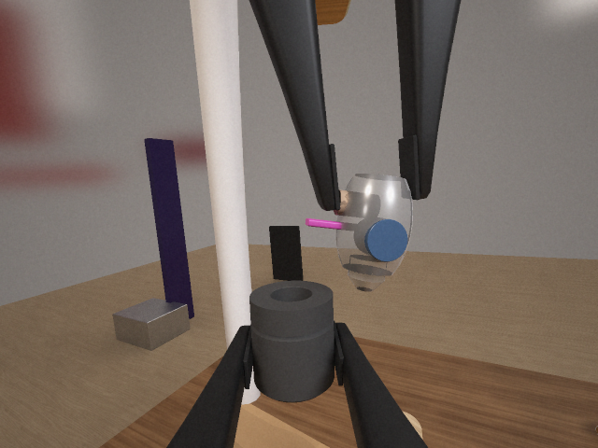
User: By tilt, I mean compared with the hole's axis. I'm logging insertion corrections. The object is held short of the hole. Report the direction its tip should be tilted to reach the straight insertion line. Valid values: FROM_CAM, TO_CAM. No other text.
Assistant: FROM_CAM

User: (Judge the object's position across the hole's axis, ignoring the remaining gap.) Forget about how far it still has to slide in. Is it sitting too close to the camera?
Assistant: No

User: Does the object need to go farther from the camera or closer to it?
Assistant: Closer to the camera, by 1.7 mm.

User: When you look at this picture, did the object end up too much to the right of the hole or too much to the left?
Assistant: right

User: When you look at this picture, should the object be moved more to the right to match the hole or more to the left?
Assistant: left

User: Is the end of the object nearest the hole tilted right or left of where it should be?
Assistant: left

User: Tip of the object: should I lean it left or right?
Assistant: Right.
